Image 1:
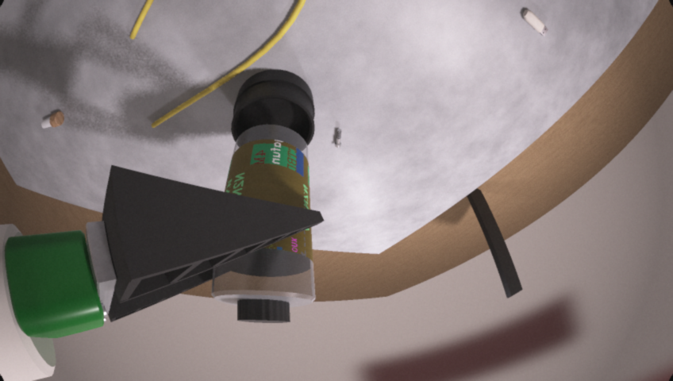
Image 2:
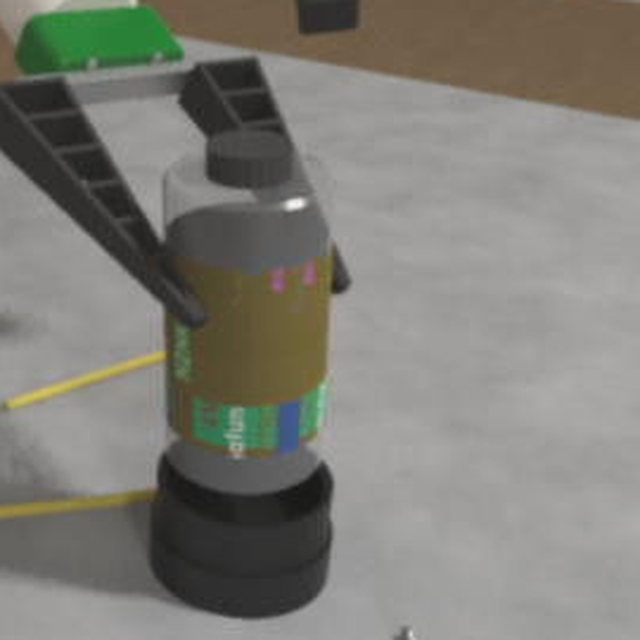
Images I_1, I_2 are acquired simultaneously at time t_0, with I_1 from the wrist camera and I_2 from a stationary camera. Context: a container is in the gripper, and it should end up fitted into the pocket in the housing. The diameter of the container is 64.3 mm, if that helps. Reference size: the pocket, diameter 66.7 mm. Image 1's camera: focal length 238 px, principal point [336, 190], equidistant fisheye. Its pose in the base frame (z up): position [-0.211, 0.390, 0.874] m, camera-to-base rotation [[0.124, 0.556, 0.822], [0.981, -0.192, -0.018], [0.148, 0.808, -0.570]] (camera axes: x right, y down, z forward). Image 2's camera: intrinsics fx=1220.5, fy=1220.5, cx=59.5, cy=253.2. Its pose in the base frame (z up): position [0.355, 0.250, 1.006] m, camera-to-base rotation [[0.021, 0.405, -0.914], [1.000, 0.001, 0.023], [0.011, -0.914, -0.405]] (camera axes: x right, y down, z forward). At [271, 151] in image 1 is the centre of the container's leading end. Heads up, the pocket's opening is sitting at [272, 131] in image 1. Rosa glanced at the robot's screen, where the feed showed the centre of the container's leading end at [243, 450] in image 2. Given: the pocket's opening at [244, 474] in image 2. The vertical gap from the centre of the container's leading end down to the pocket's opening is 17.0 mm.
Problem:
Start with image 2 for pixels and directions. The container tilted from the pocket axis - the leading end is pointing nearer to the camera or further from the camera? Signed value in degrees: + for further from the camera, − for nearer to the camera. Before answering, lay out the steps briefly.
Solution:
Leading end at [243, 450]
50 mm back along its center line: [245, 345]
If it were straight, that would be at [252, 344]
The difference has a component of 1.5 px nearer to the camera
At about 1.17 px/mm, that's 1.5 / 1.17 = 1.3 mm
Its tail end leans asin(1.3 / 50) = 1° that way, so its leading end points further from the camera
Answer: 1

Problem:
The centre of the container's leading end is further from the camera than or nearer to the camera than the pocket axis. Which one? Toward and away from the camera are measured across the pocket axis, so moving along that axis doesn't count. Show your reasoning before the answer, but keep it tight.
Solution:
Image 2: leading end at [243, 450], pocket at [244, 474]
Image 1: leading end at [271, 151], pocket at [272, 131]
Let g be the gap along the axis, d the offset away from image 2's camera, and s the offset to the right in image 2
s ≈ -1.5 mm
In image 2 it looks 9.5 mm out along the axis: 0.83 g + 0.55 d = 9.5
In image 1 it looks 17.5 mm out along the axis: 0.64 g - 0.76 d - 0.12 s = 17.5
Solving: g = 17.0 mm, d = -8.4 mm
Answer: nearer

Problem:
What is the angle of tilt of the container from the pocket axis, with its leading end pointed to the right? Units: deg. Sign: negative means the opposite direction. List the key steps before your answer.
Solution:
Leading end at [243, 450]
50 mm back along its center line: [245, 345]
If it were straight, that would be at [252, 344]
The difference has a component of 6.8 px to the left
At about 2.54 px/mm, that's 6.8 / 2.54 = 2.7 mm
Its tail end leans asin(2.7 / 50) = 3° that way, so its leading end points to the right
Answer: 3
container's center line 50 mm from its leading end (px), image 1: [266, 201]
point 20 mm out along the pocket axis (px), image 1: [271, 146]
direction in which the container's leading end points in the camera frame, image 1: [-0.09, -0.83, 0.56]
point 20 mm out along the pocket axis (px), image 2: [248, 434]
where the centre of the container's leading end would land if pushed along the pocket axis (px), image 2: [240, 485]
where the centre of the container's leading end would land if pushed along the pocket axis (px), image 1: [272, 138]

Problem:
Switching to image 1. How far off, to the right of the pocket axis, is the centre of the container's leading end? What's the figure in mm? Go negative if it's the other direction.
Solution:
-0.1

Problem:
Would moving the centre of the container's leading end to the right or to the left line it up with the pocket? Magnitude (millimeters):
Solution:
right, 0.1 mm

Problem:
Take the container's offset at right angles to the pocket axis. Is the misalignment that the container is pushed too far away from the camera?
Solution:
Yes

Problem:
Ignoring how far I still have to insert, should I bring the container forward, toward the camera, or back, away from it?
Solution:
I should bring it forward.
